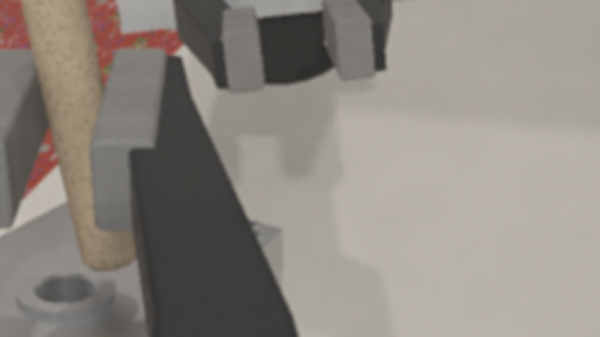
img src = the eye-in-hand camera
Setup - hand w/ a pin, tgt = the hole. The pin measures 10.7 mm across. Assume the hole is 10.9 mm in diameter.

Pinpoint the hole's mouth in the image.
x=65, y=287
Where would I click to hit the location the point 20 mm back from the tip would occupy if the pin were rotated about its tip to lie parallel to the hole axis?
x=108, y=157
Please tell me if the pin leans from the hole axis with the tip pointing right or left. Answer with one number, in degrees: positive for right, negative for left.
10
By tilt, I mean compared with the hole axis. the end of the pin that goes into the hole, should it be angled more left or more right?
left
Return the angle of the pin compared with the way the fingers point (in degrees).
105
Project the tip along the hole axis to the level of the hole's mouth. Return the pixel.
x=114, y=285
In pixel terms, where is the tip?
x=113, y=262
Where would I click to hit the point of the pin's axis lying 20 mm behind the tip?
x=88, y=156
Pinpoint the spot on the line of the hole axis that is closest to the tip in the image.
x=64, y=265
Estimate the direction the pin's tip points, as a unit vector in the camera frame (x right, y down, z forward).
[0.19, 0.97, 0.16]
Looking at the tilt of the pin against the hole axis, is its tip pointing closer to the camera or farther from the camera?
closer
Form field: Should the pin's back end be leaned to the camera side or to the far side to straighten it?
The back end should be leaned 8° to the camera side.
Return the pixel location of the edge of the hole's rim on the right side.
x=95, y=285
